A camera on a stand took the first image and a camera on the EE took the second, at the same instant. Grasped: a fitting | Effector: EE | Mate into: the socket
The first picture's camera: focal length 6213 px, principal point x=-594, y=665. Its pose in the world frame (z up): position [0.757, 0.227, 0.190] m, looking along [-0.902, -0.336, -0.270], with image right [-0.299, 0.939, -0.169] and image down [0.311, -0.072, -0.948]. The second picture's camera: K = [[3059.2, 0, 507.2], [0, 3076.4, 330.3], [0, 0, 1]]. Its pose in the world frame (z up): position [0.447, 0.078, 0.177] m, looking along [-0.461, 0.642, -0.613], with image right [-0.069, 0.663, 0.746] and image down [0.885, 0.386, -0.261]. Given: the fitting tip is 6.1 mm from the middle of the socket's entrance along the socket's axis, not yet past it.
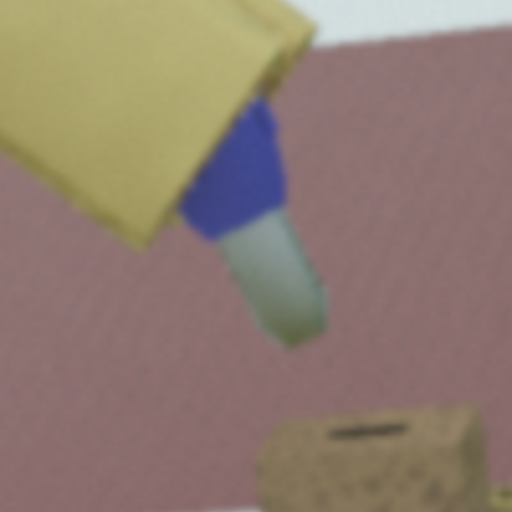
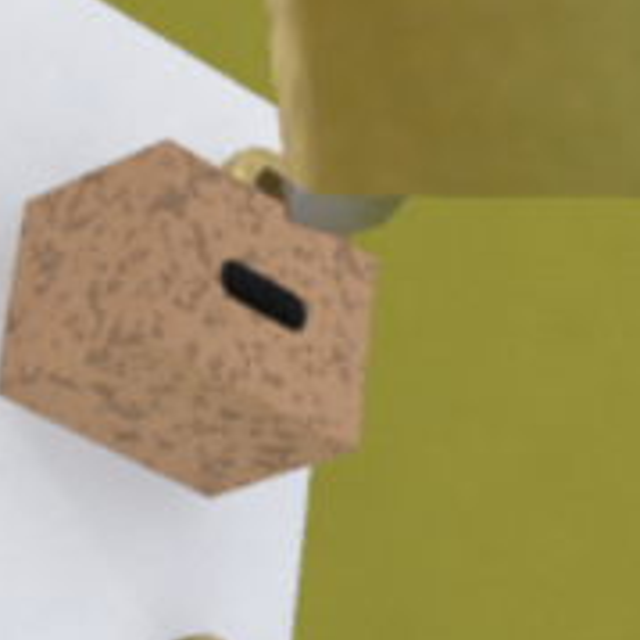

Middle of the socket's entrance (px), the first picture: x=367, y=431
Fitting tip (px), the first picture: x=307, y=341
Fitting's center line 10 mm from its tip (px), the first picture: x=235, y=197
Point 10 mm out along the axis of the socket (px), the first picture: x=347, y=276
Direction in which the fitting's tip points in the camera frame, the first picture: [0.45, 0.89, 0.04]
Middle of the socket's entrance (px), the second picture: x=263, y=295
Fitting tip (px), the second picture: x=316, y=222
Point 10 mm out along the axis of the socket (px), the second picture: x=436, y=229
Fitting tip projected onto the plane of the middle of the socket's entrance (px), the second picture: x=213, y=263
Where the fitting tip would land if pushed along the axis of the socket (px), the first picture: x=320, y=435
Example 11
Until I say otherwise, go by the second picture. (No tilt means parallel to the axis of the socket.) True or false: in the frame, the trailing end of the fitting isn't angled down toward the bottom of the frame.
True
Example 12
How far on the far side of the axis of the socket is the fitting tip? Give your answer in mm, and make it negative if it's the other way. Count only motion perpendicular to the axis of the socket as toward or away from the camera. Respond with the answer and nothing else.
-2
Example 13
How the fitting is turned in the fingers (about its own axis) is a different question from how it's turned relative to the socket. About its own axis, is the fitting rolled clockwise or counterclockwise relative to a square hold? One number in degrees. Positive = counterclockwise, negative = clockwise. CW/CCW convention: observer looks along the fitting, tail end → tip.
0.0
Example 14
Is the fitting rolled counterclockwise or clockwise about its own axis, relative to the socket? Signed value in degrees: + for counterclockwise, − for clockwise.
0.0
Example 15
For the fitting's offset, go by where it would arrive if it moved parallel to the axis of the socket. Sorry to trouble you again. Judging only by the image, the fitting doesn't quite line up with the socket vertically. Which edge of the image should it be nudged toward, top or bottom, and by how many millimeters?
Bottom, 2 mm
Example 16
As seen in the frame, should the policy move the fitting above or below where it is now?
Below
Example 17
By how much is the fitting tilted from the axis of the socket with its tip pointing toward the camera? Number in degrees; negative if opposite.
-12.5
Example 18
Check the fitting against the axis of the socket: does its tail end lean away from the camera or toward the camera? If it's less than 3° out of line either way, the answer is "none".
Toward
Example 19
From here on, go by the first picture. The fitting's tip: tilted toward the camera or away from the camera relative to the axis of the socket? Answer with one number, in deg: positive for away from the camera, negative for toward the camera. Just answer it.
-10.2
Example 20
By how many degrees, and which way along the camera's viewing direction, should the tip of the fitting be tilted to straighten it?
10.2° away from the camera
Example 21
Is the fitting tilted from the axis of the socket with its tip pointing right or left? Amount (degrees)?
18.8° right
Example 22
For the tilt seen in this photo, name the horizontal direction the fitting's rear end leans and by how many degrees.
Left, 18.8°
